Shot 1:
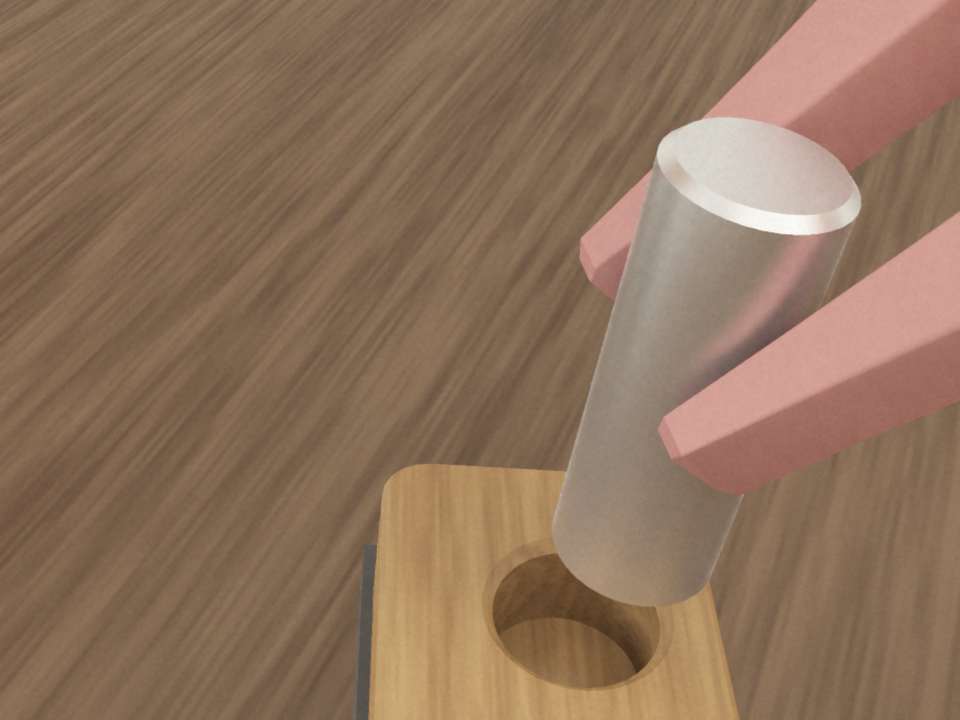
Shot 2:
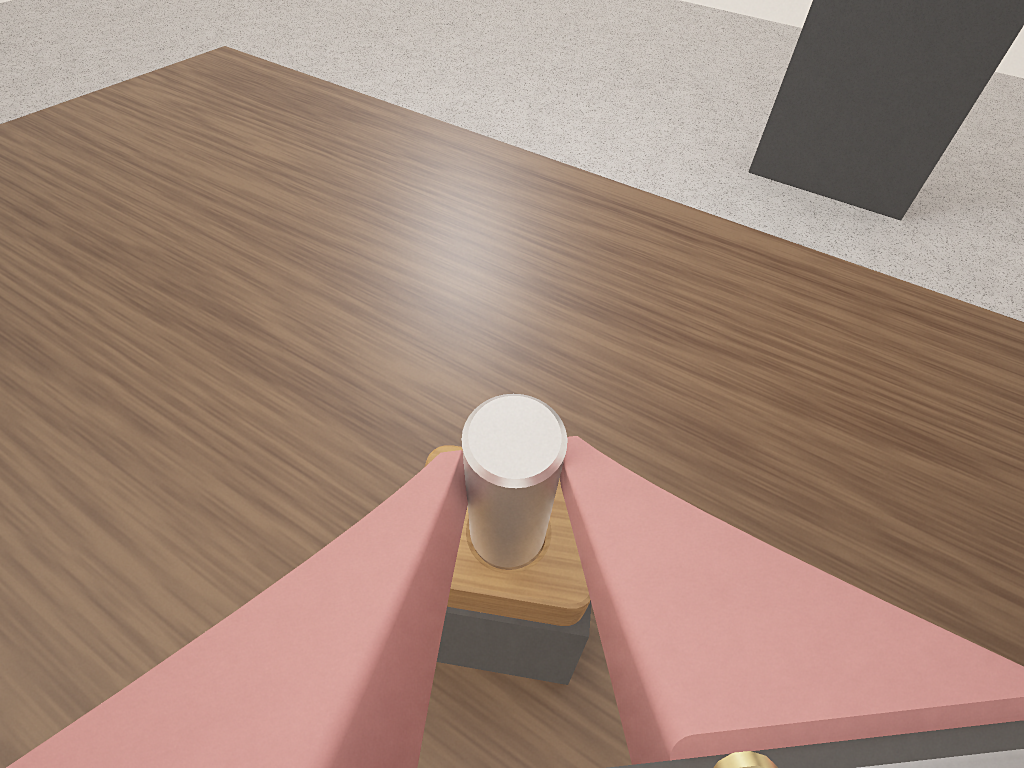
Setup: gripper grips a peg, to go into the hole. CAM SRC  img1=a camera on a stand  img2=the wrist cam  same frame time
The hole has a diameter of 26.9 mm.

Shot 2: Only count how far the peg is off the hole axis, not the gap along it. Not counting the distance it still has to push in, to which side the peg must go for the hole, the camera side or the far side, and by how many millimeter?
To the far side, 5.7 mm.
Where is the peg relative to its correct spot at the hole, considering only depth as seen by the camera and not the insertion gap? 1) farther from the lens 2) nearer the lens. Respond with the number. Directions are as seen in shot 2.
2
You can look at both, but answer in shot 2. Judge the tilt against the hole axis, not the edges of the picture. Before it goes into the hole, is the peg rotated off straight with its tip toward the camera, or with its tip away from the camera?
It's rotated with its tip away from the camera.
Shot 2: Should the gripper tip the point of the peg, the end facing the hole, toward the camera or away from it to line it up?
Toward the camera
